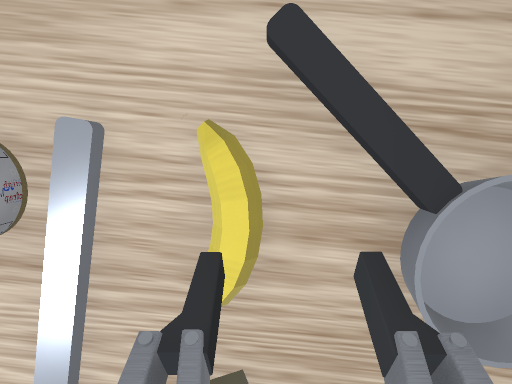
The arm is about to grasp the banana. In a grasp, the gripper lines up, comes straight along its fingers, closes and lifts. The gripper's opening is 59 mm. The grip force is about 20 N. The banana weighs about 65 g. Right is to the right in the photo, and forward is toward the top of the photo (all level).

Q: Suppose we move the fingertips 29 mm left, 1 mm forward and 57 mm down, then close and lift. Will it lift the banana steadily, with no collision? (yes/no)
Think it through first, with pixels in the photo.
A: Open fingertips: (191, 229) and (284, 228)
Their height above the table: 17 mm
Way in: clear.
The fingers overlap it by 18 mm from their tips.
Width at the pads: 32 mm
Once gripped, the pads press on it about 15° from head-on.
Weight: about 65 g
Center of mass: (228, 223)
The pads can hold that.
Answer: yes

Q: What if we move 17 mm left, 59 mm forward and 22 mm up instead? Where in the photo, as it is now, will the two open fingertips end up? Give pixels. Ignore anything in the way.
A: (162, 127) and (331, 124)

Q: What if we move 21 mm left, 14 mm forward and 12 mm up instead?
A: (167, 242) and (313, 241)

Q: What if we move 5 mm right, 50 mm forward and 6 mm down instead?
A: (233, 152) and (367, 150)

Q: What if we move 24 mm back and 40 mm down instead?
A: (233, 278) and (334, 278)

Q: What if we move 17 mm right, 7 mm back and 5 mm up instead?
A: (261, 285) and (399, 285)

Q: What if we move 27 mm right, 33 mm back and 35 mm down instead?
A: (279, 298) and (382, 299)

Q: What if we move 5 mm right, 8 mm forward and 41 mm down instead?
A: (242, 224) and (344, 224)

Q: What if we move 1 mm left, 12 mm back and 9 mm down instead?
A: (223, 282) and (346, 282)
